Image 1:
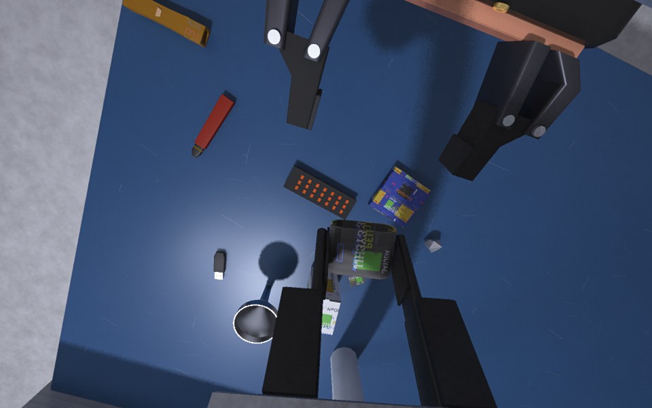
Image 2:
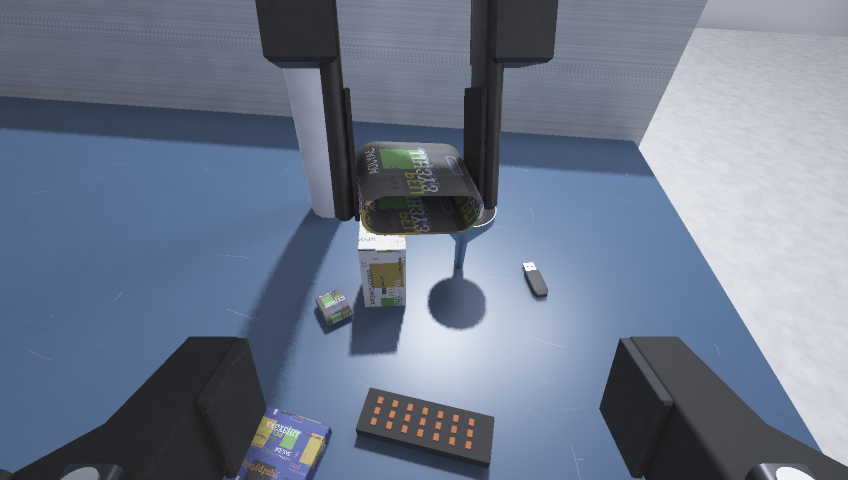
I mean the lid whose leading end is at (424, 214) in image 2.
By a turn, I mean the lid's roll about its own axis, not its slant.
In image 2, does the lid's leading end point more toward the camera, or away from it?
Toward

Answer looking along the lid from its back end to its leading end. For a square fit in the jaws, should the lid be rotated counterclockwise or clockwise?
Clockwise

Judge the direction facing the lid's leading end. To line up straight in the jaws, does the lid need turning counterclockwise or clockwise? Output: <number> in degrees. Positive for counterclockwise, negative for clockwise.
5

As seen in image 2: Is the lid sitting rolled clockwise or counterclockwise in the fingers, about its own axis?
Clockwise
